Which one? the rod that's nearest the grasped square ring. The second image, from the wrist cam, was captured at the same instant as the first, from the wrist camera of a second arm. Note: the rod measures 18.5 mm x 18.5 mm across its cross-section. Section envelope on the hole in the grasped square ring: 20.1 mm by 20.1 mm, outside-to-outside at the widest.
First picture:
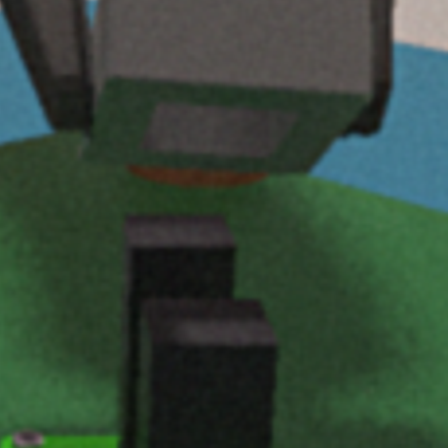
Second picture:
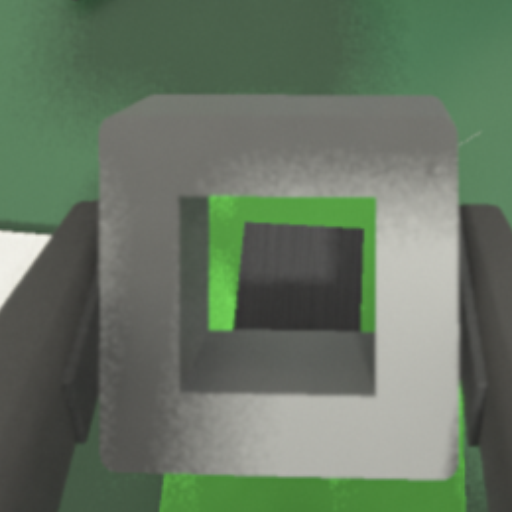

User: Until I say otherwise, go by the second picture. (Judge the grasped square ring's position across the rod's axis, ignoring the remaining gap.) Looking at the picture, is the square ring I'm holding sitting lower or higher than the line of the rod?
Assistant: lower
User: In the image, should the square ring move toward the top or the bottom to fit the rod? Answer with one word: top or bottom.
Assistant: top
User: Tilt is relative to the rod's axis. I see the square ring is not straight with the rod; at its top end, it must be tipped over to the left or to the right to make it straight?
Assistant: It must be tipped to the right.
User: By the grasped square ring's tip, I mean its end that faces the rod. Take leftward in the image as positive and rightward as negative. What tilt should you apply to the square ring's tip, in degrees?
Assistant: 3°
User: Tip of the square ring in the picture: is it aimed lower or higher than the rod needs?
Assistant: higher
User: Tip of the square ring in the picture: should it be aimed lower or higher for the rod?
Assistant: lower
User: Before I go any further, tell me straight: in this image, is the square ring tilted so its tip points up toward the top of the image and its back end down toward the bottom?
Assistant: Yes
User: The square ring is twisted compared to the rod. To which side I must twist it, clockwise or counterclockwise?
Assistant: Clockwise
